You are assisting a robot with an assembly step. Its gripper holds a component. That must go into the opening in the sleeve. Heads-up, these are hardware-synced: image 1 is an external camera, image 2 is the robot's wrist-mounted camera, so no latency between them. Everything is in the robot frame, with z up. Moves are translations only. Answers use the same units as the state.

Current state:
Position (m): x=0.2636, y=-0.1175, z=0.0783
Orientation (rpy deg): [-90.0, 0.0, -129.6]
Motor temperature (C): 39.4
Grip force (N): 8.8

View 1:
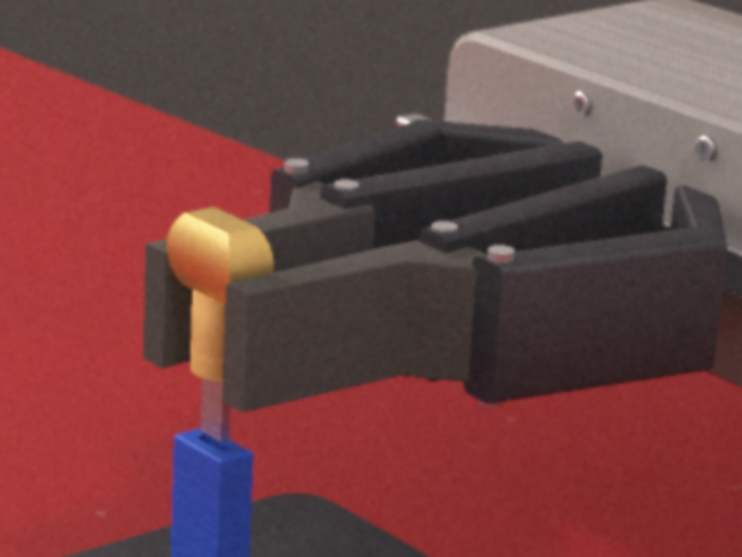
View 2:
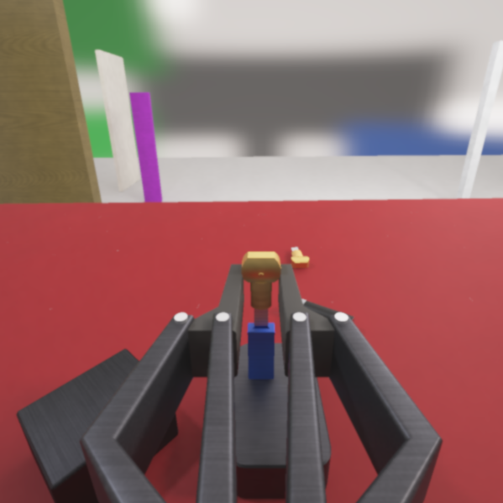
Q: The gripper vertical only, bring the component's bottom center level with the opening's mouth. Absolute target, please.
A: x=0.2636, y=-0.1175, z=0.0768
